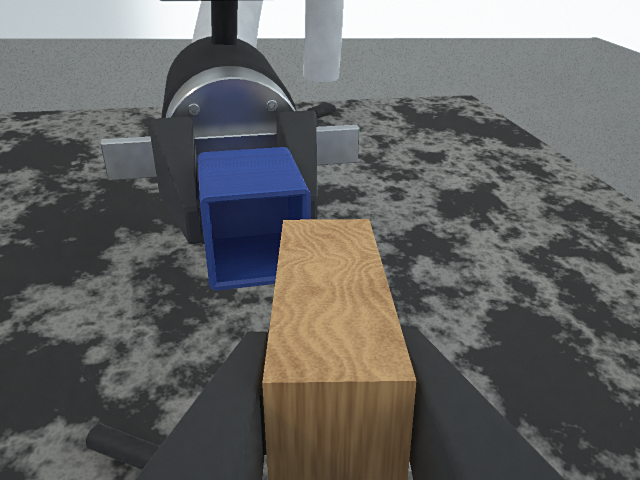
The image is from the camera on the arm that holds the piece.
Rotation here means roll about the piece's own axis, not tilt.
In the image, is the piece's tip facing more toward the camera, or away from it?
Away
